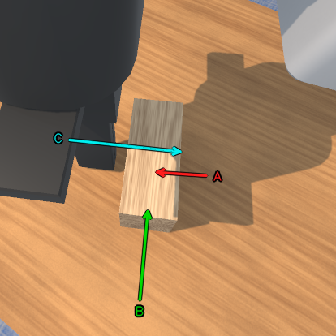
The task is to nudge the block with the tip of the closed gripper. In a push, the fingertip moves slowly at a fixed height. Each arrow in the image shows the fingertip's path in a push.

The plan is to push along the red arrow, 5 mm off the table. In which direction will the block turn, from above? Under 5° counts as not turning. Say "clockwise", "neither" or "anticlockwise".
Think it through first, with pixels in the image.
The push goes from (206, 175) to (157, 172).
In the image, it goes mostly left.
The center of mass is at (151, 164). Projected to the push's height, it's at (150, 171).
The push's line passes through the center of mass.
Pushing left, through the center of mass, slides it with almost no turn.
Answer: neither
